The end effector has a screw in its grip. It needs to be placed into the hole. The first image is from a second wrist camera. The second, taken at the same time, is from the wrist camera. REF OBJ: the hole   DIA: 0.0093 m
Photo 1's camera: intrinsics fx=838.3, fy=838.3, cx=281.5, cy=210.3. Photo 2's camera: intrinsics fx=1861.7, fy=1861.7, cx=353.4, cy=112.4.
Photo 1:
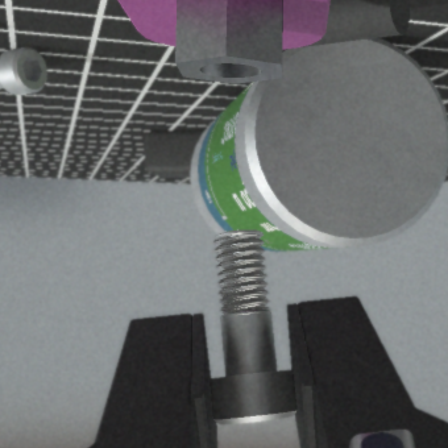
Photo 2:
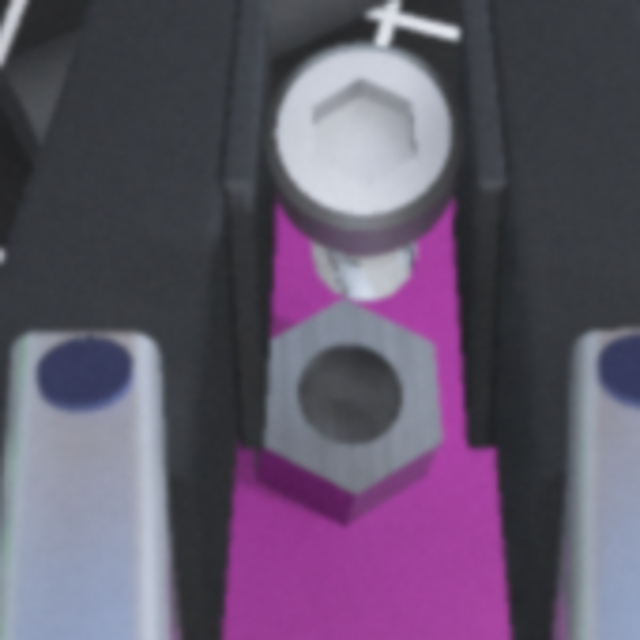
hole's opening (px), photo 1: [230, 70]
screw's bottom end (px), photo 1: [237, 234]
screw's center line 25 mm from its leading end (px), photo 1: [254, 401]
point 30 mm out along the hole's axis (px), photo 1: [226, 269]
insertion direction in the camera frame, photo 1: [0.02, -1.00, 0.07]
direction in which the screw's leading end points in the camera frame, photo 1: [-0.11, -0.97, 0.20]
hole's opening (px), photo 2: [350, 393]
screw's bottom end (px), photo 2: [364, 252]
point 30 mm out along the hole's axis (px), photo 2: [394, 255]
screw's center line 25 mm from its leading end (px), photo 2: [364, 145]
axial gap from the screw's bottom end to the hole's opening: 25 mm
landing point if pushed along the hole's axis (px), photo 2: [332, 365]
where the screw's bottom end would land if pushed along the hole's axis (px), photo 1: [241, 75]
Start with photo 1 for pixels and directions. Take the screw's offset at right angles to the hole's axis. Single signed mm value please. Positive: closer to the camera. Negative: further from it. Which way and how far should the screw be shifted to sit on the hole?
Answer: 3
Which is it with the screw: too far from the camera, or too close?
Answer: Too far from the camera, 3 mm.
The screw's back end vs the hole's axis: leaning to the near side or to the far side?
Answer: near side
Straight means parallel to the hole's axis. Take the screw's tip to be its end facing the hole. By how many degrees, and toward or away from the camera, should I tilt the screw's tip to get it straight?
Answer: 8.2 degrees, toward the camera.
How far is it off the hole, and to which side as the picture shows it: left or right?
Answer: 2 mm to the right
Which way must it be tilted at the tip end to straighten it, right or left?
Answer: right
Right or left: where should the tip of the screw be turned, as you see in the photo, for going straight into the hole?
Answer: right
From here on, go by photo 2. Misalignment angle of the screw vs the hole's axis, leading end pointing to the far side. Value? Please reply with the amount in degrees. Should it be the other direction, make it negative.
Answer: 9.6
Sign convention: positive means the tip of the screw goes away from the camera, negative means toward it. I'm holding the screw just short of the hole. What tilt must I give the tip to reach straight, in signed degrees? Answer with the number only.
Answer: -9.6
